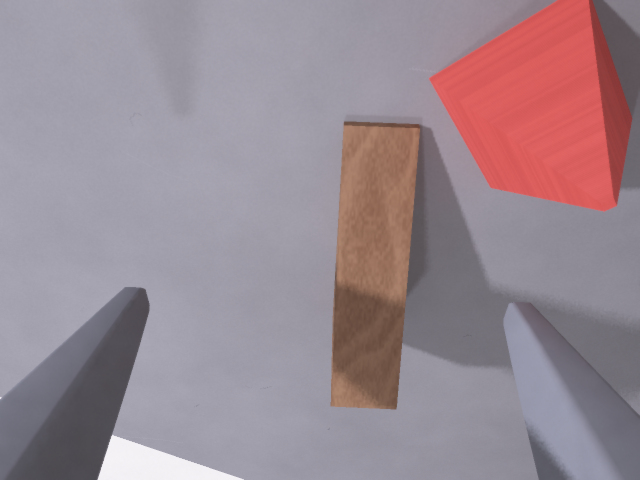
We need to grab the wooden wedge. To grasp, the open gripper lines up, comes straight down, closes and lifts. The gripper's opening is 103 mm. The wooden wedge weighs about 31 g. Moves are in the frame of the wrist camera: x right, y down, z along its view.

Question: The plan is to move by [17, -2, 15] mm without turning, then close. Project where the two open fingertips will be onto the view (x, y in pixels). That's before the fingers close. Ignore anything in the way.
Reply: [215, 285] and [541, 297]

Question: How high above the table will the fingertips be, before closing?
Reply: 34 mm

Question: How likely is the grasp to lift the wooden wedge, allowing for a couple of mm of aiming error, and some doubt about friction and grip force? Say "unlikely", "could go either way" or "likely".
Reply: unlikely
